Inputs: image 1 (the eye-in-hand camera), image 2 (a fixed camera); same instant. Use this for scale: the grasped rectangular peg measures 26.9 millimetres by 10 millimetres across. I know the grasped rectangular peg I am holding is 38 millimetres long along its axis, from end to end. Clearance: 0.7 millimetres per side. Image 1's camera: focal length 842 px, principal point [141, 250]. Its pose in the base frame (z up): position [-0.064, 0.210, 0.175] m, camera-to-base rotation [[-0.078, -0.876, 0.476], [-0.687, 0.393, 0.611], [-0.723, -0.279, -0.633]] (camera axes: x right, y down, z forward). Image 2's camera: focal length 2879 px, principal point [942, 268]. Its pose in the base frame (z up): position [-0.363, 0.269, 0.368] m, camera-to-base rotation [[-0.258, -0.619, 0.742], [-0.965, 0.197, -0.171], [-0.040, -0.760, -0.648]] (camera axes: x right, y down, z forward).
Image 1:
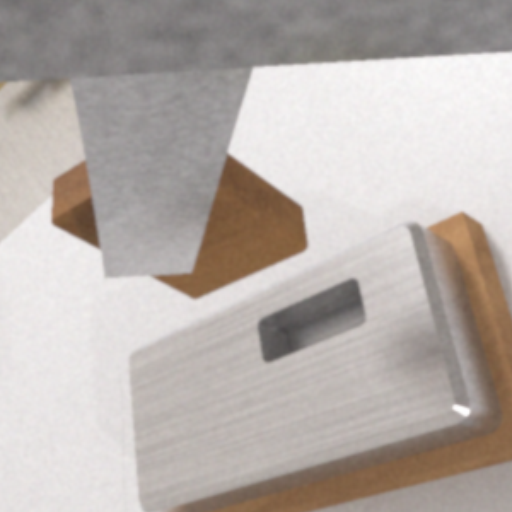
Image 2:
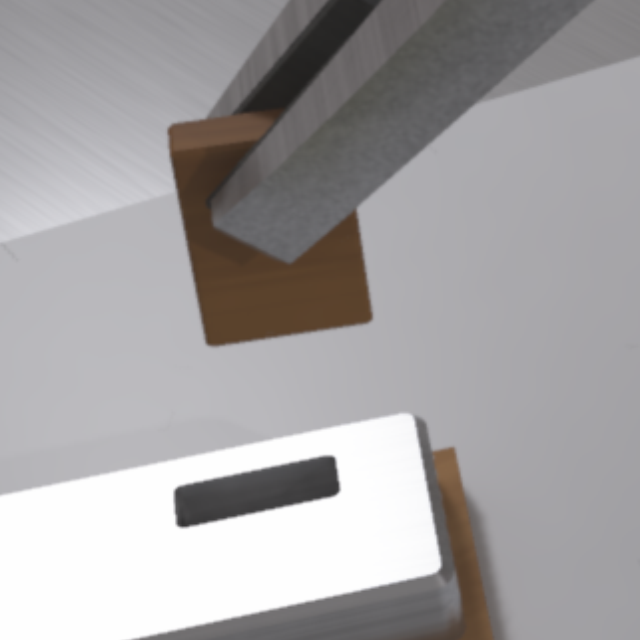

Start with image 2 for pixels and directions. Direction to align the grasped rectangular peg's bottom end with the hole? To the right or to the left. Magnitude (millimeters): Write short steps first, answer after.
Leading end at [288, 320], hole at [256, 491]
Gap along the axis ≈ 35.5 mm
Pushed straight in, it lands at [327, 474]
Its miss has a component of 72.6 px to the right
Scale that way ≈ 5.99 px/mm
Offset = 72.6 / 5.99 = 12.1 mm
Answer: 12.1 mm left

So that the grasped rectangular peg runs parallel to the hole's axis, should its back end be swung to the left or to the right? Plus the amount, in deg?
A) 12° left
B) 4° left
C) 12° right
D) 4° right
B

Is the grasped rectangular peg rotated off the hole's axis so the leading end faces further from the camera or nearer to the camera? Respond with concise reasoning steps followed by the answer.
If it were straight, the grasped rectangular peg would be seen about 50° from end-on
It's seen about 55° from end-on
Its back end leans 55 - 50 = 5° further from the camera, so its leading end points nearer to the camera
Answer: nearer

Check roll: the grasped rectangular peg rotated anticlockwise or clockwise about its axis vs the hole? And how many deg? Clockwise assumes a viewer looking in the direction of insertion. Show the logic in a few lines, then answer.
Across its leading end, its midline runs from [210, 332] to [366, 309]
Matched to the hole, that would run from [210, 333] to [366, 308]
So it's rolled about 0°
Answer: 0°

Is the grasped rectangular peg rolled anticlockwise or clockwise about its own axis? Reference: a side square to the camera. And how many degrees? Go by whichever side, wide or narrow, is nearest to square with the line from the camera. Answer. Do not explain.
1° clockwise
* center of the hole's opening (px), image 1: [308, 321]
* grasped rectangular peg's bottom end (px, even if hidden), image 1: [247, 255]
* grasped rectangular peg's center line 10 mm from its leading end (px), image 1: [214, 234]
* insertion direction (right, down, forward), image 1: [0.72, 0.28, 0.63]
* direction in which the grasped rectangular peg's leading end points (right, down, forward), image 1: [0.69, 0.38, 0.62]
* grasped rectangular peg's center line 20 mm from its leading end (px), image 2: [271, 219]
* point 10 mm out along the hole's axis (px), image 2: [245, 449]
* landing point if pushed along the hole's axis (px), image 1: [354, 300]
